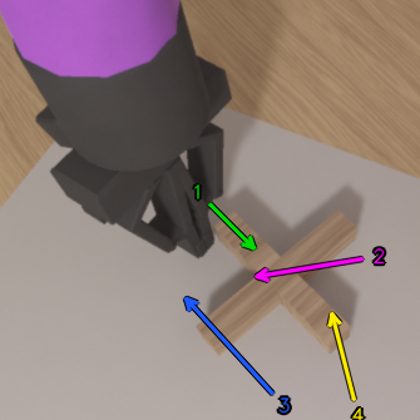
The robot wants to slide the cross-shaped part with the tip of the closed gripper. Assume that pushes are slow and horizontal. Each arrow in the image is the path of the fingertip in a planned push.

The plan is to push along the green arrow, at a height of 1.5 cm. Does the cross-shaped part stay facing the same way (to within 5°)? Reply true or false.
true
